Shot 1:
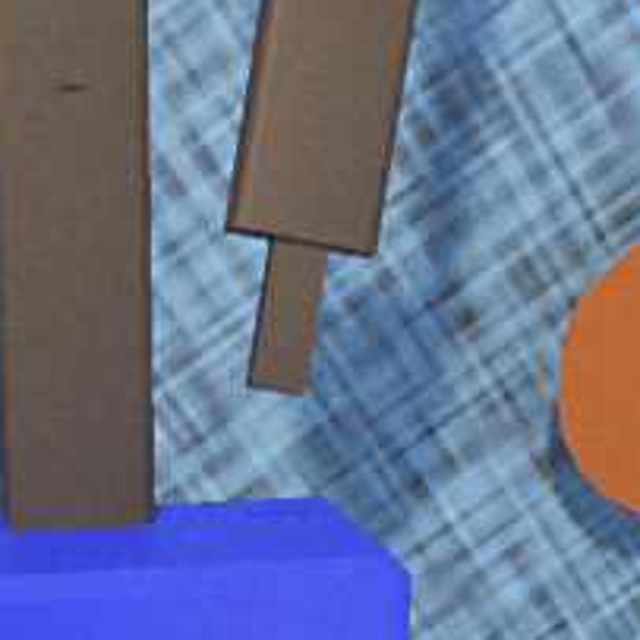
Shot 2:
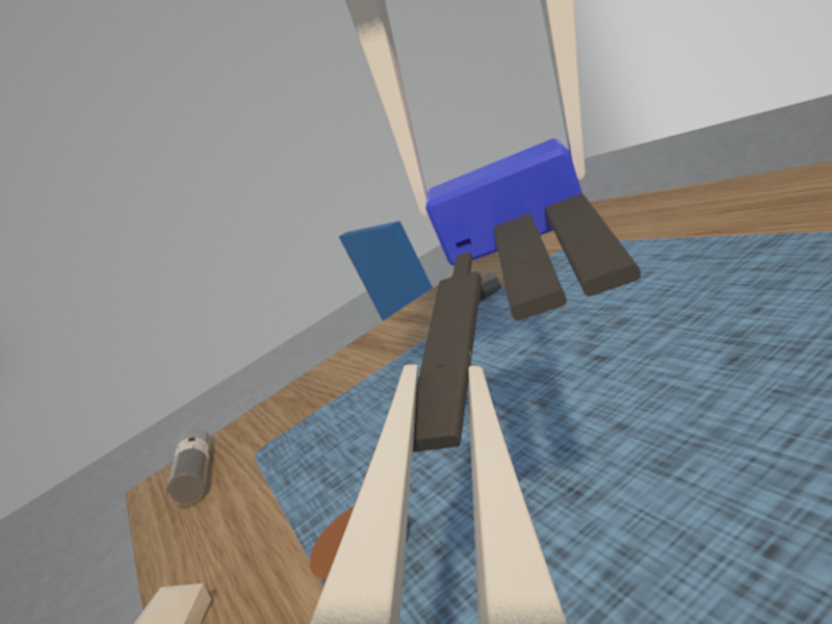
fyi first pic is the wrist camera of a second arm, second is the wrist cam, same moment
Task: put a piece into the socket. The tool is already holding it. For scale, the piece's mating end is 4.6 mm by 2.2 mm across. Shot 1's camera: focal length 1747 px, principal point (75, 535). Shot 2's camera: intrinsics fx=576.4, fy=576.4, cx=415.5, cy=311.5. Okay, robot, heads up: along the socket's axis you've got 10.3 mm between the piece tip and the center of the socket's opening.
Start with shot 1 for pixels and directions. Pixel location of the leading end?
(274, 391)

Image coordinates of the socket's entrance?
(274, 513)

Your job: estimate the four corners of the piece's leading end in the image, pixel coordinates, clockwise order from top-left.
(244, 387), (250, 386), (305, 395), (298, 396)

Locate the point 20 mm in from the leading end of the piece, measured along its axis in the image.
(314, 150)

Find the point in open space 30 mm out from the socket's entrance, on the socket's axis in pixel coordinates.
(276, 145)

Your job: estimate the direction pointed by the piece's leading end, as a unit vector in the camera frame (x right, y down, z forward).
[-0.16, 0.99, 0.02]

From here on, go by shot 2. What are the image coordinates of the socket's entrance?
(463, 244)

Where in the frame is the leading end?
(464, 255)

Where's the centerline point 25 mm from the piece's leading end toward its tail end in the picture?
(455, 310)

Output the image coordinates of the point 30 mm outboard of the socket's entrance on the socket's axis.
(466, 282)

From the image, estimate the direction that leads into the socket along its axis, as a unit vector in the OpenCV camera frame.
[0.05, -0.46, 0.89]

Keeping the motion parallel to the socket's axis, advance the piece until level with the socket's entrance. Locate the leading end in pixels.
(463, 243)

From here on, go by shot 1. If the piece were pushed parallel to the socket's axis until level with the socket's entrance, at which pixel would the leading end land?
(274, 513)

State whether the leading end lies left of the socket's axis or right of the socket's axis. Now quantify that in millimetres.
0 mm

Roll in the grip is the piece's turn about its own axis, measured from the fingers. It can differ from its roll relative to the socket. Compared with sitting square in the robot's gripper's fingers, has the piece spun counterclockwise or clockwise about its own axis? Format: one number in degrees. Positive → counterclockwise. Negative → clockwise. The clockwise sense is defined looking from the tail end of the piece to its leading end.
23

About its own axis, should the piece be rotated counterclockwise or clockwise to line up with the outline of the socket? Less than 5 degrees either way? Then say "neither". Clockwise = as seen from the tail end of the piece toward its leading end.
neither

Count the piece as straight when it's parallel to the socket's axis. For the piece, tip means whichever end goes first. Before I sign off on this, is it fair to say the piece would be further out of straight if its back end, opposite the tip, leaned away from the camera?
Yes
